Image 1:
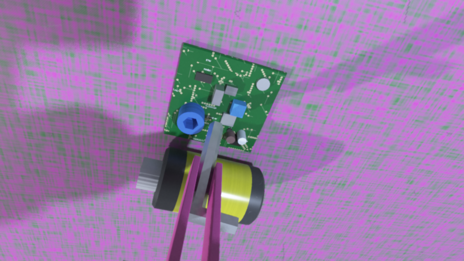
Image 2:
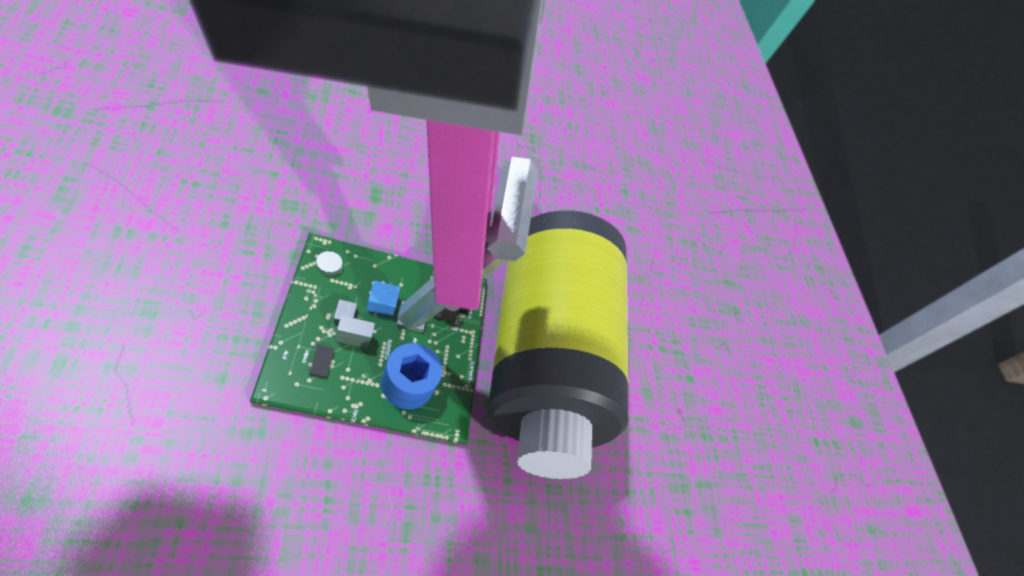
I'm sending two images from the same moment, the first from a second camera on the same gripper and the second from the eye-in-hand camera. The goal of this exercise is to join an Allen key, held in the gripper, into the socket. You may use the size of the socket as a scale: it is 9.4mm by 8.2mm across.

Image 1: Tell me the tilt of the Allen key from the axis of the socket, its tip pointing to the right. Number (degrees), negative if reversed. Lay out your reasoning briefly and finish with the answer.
Tip at [216, 125]
50 mm back along its center line: [197, 201]
If it were straight, that would be at [217, 189]
The difference has a component of 18.6 px to the left
At about 2.21 px/mm, that's 18.6 / 2.21 = 8.4 mm
Its rear end leans asin(8.4 / 50) = 10° that way, so its tip points to the right
Answer: 10
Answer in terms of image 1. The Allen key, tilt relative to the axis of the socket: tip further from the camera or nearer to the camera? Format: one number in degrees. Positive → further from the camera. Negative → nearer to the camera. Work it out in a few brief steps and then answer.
Tip at [216, 125]
50 mm back along its center line: [197, 201]
If it were straight, that would be at [217, 189]
The difference has a component of 15.5 px further from the camera
At about 1.5 px/mm, that's 15.5 / 1.5 = 10.3 mm
Its rear end leans asin(10.3 / 50) = 12° that way, so its tip points nearer to the camera
Answer: -12
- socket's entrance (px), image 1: [190, 123]
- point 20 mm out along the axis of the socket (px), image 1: [188, 144]
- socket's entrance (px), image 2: [415, 368]
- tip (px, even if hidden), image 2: [409, 316]
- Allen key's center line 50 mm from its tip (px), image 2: [494, 247]
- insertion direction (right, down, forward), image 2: [-0.32, 0.53, 0.78]
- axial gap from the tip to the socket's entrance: 2.7 mm
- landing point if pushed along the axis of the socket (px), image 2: [408, 321]
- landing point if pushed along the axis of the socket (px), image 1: [216, 122]
